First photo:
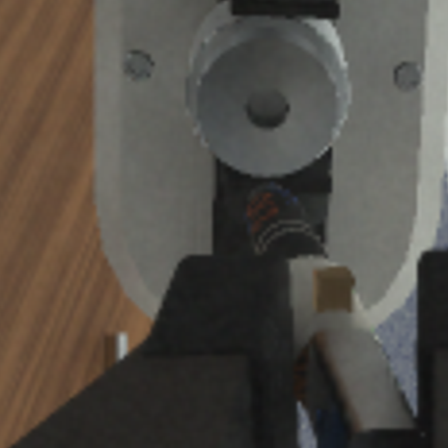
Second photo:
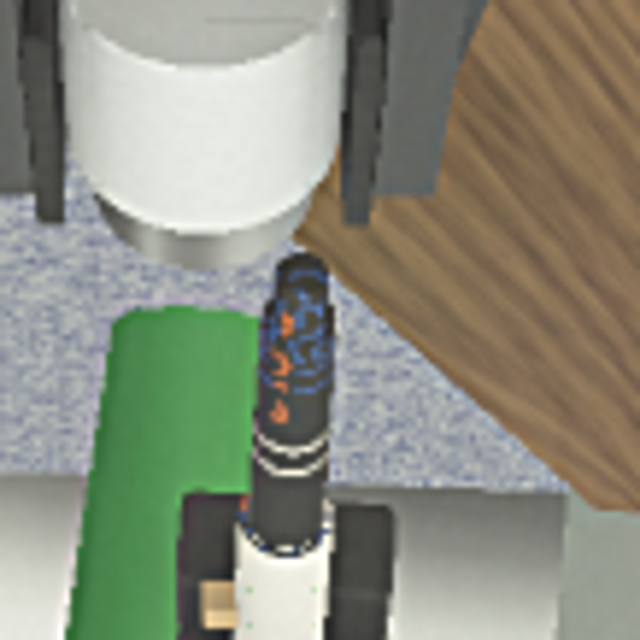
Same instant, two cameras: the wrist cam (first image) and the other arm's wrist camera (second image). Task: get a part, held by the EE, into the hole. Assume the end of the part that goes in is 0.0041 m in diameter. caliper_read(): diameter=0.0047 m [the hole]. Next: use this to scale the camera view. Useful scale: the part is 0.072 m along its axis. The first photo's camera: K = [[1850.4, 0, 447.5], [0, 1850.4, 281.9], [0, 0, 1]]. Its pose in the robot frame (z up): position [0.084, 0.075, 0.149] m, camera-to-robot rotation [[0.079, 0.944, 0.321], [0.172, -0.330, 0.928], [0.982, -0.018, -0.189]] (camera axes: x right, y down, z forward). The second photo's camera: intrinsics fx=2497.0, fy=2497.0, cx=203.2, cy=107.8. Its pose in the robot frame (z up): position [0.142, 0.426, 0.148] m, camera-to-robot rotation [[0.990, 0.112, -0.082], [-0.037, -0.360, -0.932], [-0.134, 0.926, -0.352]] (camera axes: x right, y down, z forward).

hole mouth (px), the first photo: (267, 108)
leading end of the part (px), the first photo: (268, 201)
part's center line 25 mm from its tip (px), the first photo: (298, 274)
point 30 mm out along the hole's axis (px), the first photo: (267, 180)
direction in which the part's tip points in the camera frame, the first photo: [-0.20, -0.30, 0.93]
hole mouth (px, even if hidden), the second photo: (203, 175)
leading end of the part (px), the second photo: (302, 272)
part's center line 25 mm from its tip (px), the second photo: (289, 468)
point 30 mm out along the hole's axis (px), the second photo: (203, 393)
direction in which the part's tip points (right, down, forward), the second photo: [0.01, -0.68, -0.74]
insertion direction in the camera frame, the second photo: [0.00, -0.59, -0.81]
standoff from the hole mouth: 11.9 mm
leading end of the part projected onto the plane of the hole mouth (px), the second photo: (307, 179)
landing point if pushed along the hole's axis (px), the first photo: (268, 172)
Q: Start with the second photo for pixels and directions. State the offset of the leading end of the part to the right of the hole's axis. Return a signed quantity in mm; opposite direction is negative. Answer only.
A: 7.2
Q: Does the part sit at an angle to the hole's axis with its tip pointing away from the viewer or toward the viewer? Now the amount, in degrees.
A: away, 6 degrees
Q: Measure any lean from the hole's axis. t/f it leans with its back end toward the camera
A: true
